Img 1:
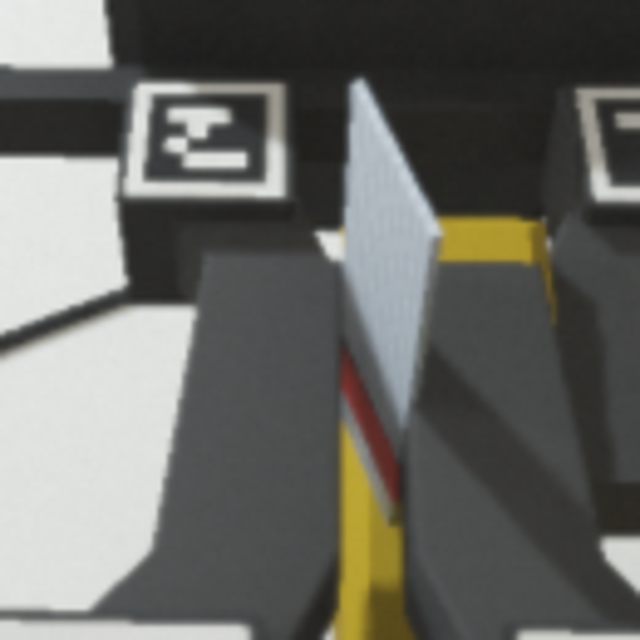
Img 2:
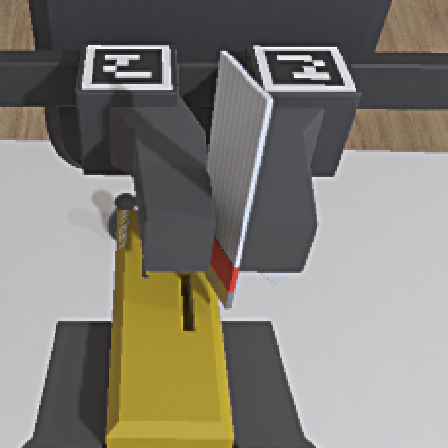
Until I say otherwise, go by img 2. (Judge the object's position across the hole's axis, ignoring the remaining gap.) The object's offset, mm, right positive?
3.9 mm
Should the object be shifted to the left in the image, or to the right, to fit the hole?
It should be shifted to the left.
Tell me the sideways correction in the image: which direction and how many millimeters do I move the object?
Left, 3.9 mm
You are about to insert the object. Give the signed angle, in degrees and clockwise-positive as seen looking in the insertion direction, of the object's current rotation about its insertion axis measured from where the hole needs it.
-21°
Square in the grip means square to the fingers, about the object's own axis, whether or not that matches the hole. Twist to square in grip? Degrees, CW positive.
+21°
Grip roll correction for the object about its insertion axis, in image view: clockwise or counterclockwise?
clockwise
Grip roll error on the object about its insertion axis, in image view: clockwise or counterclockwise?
counterclockwise
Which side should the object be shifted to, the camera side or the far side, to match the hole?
The camera side, 2.7 mm.
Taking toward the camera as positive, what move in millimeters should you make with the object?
2.7 mm
